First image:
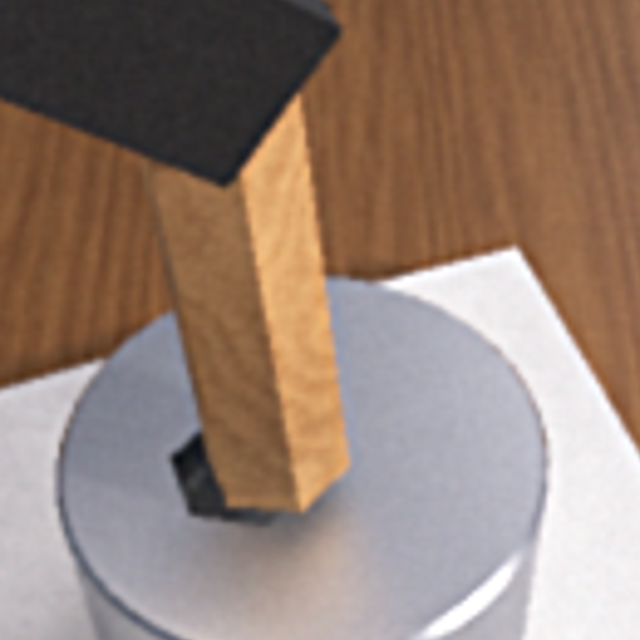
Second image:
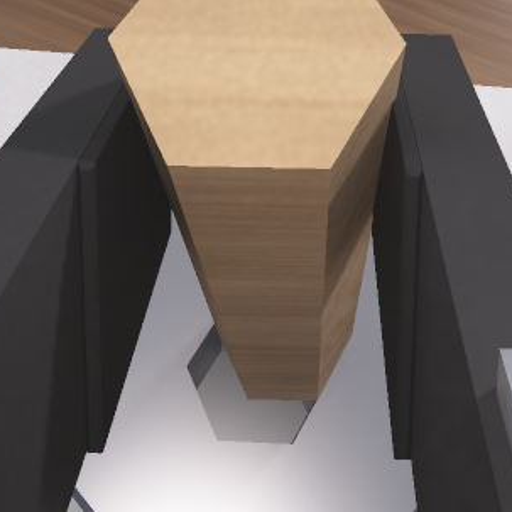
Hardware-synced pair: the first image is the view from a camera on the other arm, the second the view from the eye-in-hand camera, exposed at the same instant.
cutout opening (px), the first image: (243, 467)
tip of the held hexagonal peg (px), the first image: (278, 460)
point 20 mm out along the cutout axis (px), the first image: (233, 384)
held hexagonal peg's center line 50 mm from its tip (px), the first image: (229, 202)
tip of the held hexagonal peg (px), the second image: (284, 334)
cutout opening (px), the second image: (259, 369)
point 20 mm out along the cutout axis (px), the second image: (268, 340)
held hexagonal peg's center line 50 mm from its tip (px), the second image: (276, 248)
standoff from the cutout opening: 4.0 mm
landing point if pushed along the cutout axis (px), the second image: (282, 340)
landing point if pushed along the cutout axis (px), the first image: (279, 476)
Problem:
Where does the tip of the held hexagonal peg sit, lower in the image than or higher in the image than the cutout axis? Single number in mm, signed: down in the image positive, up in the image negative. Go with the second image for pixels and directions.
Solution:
-4.6
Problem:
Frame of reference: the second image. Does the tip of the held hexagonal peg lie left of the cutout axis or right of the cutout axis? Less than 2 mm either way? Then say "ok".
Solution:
right
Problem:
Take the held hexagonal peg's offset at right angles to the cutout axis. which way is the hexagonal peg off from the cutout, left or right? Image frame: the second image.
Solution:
right
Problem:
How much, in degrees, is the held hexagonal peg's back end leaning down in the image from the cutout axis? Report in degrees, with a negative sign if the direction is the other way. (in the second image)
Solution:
2
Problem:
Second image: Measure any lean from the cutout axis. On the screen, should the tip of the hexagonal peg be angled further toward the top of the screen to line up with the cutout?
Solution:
No
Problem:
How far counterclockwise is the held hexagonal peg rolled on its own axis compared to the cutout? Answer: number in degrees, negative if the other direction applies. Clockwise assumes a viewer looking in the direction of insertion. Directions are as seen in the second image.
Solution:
1
